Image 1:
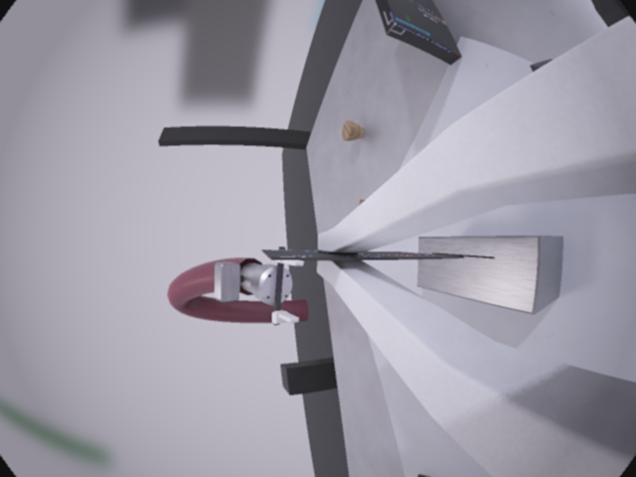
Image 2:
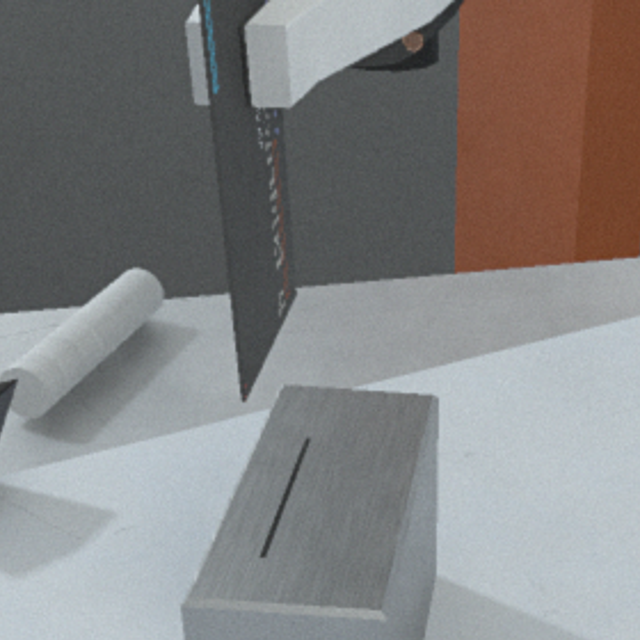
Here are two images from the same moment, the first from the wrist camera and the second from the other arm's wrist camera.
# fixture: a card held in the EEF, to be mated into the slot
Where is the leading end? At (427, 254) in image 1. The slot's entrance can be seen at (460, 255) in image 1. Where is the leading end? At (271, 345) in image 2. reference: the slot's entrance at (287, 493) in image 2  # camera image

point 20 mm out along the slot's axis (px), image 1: (439, 256)
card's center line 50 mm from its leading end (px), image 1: (345, 254)
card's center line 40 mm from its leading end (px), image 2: (252, 143)
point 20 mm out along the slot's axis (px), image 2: (282, 408)
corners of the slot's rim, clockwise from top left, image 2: (305, 439), (310, 439), (266, 555), (260, 555)
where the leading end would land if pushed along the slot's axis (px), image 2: (279, 487)
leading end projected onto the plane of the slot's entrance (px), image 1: (463, 252)

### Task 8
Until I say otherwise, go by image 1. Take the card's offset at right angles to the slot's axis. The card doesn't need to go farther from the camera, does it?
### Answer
Yes, it does.

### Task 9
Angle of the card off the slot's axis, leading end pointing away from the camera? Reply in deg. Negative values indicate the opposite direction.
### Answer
0

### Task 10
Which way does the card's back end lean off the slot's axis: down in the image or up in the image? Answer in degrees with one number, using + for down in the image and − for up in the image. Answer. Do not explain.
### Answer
-2

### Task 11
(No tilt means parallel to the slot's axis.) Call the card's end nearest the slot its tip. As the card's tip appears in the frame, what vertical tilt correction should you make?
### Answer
Tip tilted up

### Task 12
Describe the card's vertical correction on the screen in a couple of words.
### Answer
Move it down
